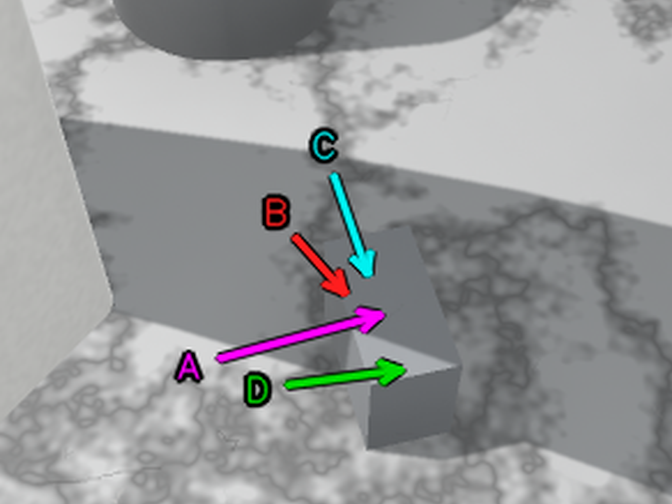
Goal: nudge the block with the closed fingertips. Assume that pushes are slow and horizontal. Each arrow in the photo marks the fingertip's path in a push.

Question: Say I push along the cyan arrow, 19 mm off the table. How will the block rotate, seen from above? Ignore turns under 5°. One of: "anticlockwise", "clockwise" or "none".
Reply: none
